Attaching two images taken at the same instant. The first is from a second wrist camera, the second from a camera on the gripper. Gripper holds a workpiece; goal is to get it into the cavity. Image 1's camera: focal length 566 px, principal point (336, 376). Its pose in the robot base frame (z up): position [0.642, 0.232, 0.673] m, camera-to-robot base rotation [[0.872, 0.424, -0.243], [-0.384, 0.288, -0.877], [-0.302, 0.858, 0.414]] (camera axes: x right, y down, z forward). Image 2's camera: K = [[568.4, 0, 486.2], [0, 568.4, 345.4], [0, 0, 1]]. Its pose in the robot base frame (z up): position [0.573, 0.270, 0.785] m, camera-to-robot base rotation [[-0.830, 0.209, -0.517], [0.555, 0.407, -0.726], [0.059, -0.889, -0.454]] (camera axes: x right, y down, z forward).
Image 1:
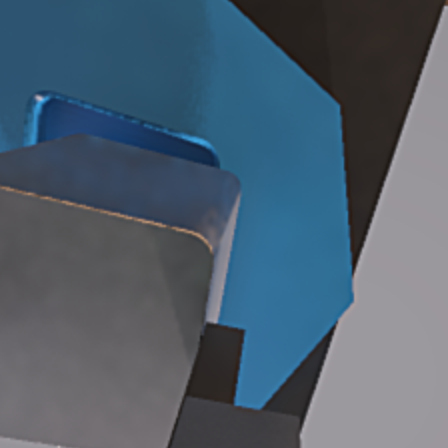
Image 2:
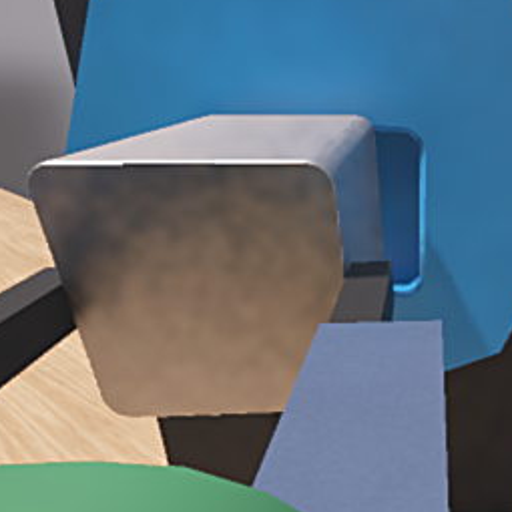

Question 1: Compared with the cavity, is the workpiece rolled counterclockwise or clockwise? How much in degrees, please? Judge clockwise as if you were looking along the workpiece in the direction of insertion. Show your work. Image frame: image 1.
Across its tip, its midline runs from (62, 217) to (229, 256)
Matched to the cavity, that would run from (62, 213) to (228, 259)
So it's rolled about 3° counterclockwise
Answer: 3° counterclockwise
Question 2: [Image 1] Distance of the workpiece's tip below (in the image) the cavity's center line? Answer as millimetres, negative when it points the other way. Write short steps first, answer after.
Tip at (148, 237), cavity at (115, 210)
Gap along the axis ≈ 4.6 mm
Pushed straight in, it lands at (150, 234)
Its miss has a component of 25.0 px down in the image
Scale that way ≈ 2.88 px/mm
Offset = 25.0 / 2.88 = 8.7 mm
Answer: 8.7
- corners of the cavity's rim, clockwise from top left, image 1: (33, 91), (217, 150), (184, 308), (20, 266)
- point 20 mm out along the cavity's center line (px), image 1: (99, 222)
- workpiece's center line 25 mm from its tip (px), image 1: (131, 256)
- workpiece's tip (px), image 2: (297, 203)
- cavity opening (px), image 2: (337, 215)
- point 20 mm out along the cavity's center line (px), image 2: (328, 230)
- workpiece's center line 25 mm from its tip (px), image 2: (280, 222)
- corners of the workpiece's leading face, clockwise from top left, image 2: (193, 115), (373, 115), (386, 279), (228, 282)
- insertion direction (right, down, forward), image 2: [-0.08, -0.46, 0.89]
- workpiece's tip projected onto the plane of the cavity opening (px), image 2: (300, 200)
